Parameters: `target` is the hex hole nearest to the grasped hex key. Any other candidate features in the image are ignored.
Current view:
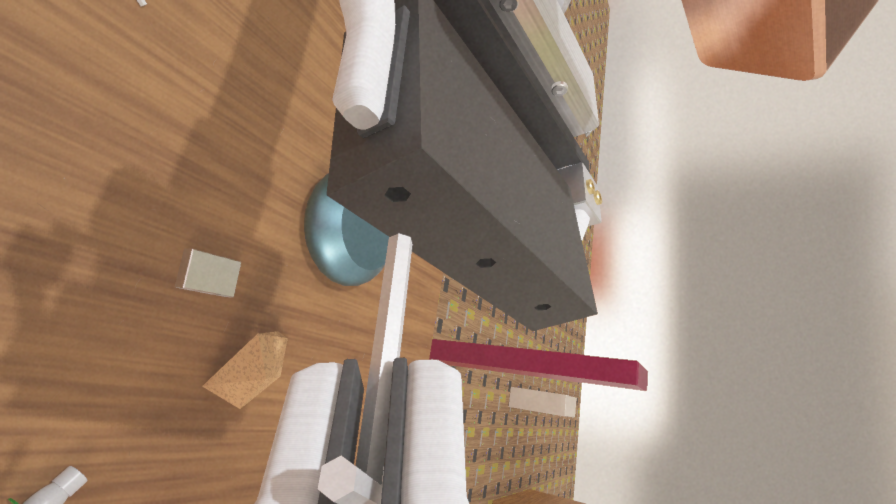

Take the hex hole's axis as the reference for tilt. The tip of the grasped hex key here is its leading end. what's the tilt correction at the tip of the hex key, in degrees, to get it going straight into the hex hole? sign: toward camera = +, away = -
+3°
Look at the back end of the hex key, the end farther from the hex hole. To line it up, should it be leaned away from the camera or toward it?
Away
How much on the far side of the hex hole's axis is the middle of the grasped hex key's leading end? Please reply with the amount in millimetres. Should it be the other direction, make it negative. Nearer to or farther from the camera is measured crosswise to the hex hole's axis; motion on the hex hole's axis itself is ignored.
1
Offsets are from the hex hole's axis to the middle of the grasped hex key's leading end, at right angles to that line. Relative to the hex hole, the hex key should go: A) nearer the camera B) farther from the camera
A
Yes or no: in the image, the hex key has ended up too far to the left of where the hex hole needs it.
No
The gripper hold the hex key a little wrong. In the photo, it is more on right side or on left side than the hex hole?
Right side
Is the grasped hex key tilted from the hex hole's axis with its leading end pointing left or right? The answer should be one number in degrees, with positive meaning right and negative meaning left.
6
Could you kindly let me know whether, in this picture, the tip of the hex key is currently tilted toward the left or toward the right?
The tip is tilted toward the right.
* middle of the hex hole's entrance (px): (397, 194)
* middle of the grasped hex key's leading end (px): (400, 239)
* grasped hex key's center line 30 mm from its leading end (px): (377, 421)
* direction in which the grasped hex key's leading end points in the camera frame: [0.05, -0.83, 0.55]
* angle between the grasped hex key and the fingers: 16°
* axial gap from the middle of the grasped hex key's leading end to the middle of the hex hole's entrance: 9 mm
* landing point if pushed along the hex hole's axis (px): (401, 197)
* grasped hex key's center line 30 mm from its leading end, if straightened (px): (399, 424)
